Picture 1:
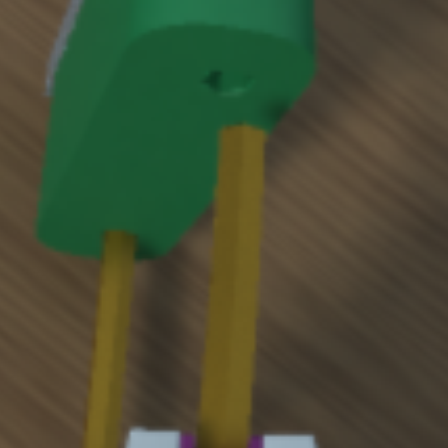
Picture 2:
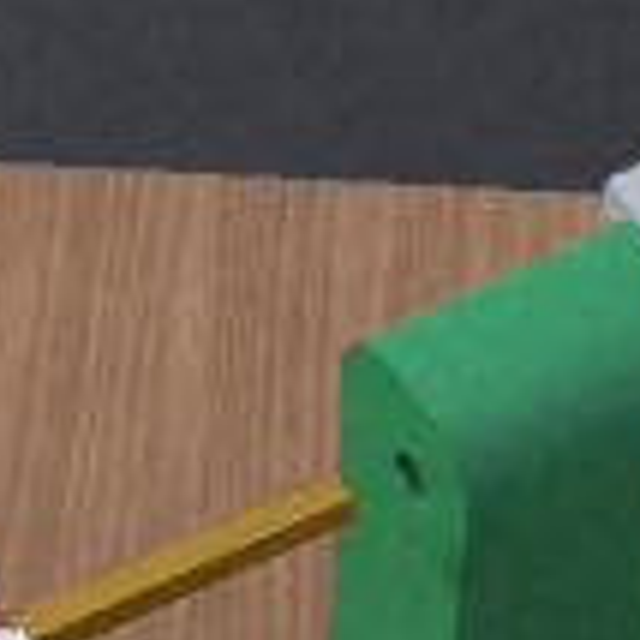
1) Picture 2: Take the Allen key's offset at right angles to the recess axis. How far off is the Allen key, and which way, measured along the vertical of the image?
1.7 mm toward the top
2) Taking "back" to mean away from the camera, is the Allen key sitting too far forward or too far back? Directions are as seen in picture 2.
too far forward
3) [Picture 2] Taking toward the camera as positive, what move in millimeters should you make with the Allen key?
-4.0 mm
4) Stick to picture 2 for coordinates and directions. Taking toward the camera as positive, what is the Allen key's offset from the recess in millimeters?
4.0 mm
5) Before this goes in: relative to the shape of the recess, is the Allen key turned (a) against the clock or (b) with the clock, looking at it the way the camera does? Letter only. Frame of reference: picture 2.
a
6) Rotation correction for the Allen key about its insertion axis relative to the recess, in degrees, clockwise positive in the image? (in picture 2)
+14.8
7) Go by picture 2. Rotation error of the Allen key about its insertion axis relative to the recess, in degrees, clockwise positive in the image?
-14.8
